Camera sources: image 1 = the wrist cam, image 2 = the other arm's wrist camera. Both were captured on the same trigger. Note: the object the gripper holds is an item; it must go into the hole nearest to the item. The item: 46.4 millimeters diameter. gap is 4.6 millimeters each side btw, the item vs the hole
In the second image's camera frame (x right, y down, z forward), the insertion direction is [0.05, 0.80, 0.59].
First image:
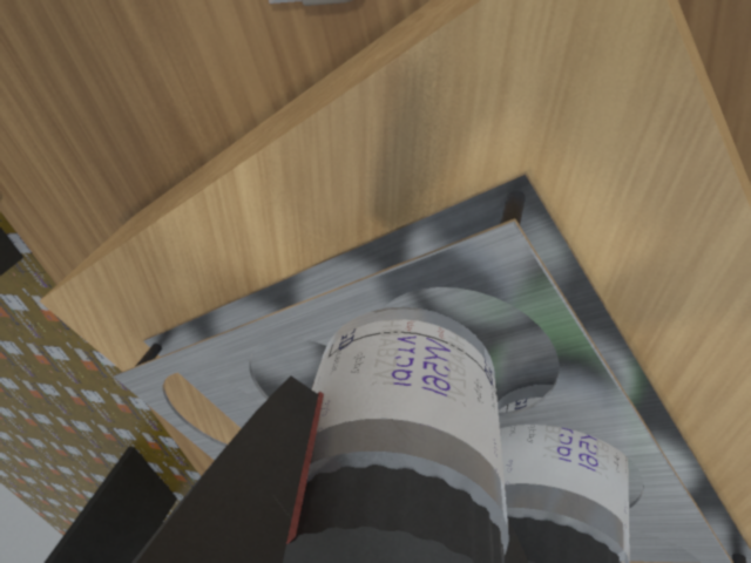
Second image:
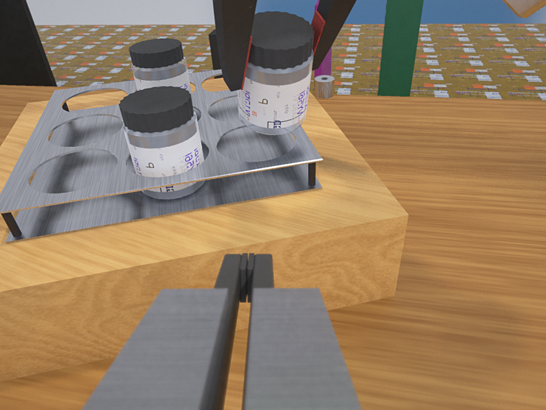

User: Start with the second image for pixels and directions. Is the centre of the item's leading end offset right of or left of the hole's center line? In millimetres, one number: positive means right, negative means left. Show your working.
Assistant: Leading end at (272, 114), hole at (256, 141)
Gap along the axis ≈ 15.9 mm
Pushed straight in, it lands at (273, 135)
Its miss has a component of 17.6 px right
Scale that way ≈ 1.42 px/mm
Offset = 17.6 / 1.42 = 12.4 mm
Answer: +12.4
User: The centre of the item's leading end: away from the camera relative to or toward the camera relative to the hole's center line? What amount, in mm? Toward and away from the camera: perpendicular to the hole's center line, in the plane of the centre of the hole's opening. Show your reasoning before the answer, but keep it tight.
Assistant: The second image: leading end at (272, 114), hole at (256, 141)
The first image: leading end at (407, 373), hole at (460, 358)
Let g be the gap along the axis, d the offset away from the second image's camera, and s the offset to the right in the second image
s ≈ 12.4 mm
In the second image it looks 17.4 mm out along the axis: 0.89 g + 0.46 d - 0.01 s = 17.4
In the first image it looks -12.7 mm across the axis (right is positive): -0.85 d - 0.52 s = -12.7
Solving: g = 15.9 mm, d = 7.4 mm
Answer: Away, 7.4 mm
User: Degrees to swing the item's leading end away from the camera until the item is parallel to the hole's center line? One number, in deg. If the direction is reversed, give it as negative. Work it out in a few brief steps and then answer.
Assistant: If it were straight, the item would be seen about 66° from end-on
It's seen about 52° from end-on
Its back end leans 66 - 52 = 14° toward the camera, so its leading end points away from the camera
Answer: -14
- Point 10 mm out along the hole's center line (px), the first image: (453, 384)
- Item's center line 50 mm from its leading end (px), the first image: (387, 544)
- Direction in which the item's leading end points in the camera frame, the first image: [0.13, -0.52, 0.84]
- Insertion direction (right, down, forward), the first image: [0.31, -0.64, 0.70]
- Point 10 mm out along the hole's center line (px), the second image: (255, 128)
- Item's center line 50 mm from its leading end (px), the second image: (275, 47)
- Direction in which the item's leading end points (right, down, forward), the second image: [-0.04, 0.64, 0.77]
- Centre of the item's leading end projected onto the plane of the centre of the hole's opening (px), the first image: (421, 331)
